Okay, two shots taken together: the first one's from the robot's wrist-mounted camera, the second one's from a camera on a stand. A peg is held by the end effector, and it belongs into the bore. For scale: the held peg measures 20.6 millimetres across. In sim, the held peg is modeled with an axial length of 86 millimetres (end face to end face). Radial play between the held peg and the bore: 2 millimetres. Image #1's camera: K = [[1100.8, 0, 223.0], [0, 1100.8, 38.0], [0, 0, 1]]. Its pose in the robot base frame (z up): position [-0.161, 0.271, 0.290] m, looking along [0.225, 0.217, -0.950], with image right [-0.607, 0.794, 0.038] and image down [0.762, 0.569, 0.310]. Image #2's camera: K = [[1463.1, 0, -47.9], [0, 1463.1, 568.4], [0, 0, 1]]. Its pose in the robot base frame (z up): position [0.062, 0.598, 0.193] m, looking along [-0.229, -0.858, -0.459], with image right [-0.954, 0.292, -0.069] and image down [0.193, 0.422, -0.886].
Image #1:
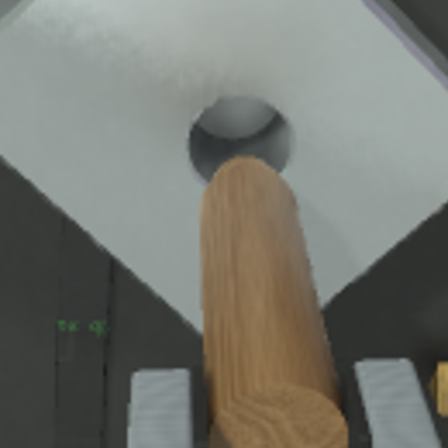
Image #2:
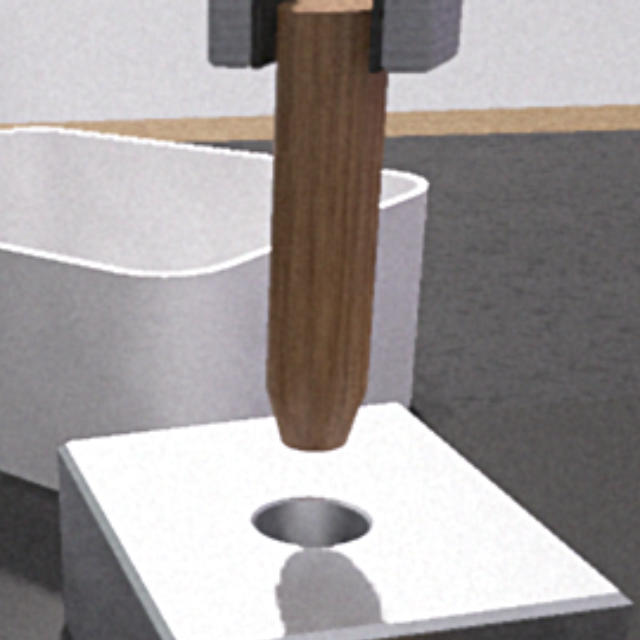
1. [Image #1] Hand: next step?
It's lined up and straight, so push it straight in.
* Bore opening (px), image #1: (240, 146)
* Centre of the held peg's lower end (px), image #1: (244, 185)
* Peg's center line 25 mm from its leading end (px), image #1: (251, 240)
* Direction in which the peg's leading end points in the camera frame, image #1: [-0.04, -0.31, 0.95]
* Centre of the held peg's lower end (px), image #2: (313, 440)
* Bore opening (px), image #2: (311, 520)
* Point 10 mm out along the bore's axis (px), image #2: (313, 478)
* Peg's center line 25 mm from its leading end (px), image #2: (319, 326)
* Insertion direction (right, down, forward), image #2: [0.07, 0.89, 0.46]
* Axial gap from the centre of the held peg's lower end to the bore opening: 19.0 mm
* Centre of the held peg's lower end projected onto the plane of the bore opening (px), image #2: (309, 522)
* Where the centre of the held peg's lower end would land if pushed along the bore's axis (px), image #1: (240, 150)
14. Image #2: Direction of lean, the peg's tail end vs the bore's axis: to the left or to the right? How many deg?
0.1° right
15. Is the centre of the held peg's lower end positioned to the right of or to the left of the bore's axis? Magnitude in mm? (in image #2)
0.3 mm left
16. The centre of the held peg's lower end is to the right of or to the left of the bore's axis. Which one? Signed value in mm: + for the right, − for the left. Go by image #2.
-0.3
